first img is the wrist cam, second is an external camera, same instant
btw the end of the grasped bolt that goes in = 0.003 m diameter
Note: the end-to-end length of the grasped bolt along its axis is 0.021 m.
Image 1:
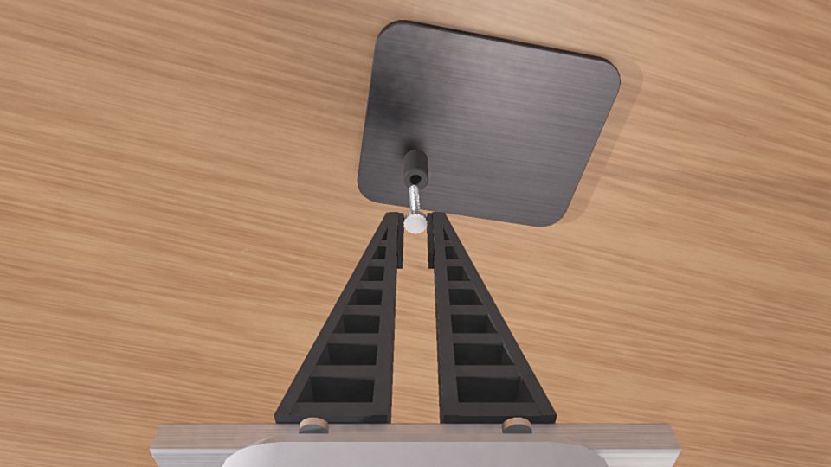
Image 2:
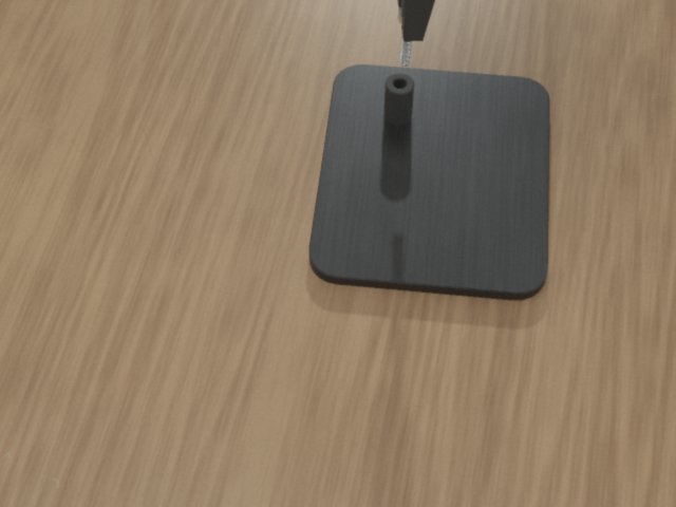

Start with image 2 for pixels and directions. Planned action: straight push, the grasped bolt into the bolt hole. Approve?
No. Tilt the grasped bolt's back end 2 degrees to the left, pivoting on its tip. Move the grasped bolt 1.2 mm to the left and 0.9 mm nearer to the camera. Then guide it straight in.
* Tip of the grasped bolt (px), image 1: [413, 189]
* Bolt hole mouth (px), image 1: [415, 180]
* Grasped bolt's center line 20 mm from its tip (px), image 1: [415, 222]
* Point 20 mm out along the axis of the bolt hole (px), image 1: [416, 212]
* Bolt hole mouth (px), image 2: [399, 83]
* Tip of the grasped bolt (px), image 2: [405, 63]
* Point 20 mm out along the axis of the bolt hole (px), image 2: [402, 36]
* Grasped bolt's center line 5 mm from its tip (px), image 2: [406, 51]
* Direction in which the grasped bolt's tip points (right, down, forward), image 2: [-0.03, 0.55, 0.83]
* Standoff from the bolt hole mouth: 7.9 mm
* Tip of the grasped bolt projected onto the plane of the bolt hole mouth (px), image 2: [403, 81]
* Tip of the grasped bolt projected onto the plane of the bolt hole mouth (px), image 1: [413, 176]
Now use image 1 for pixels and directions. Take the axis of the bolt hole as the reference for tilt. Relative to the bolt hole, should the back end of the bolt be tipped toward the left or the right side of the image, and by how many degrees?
Toward the left side, 2 degrees
